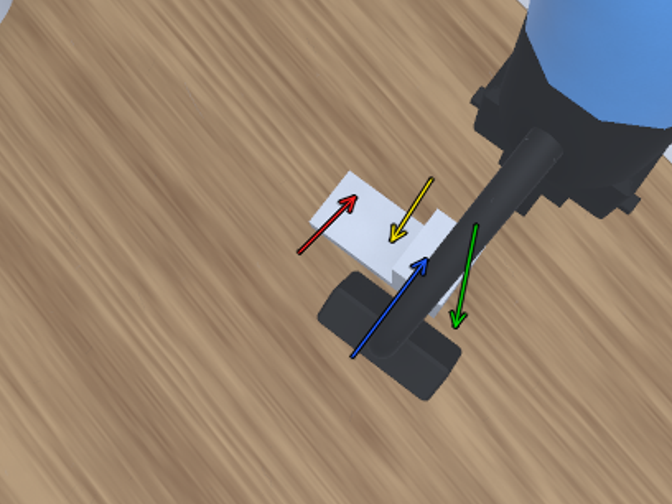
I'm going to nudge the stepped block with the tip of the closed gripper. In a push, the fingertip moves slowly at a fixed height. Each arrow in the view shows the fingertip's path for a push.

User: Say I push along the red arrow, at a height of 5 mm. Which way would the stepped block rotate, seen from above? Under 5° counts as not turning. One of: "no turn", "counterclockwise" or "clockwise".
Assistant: clockwise
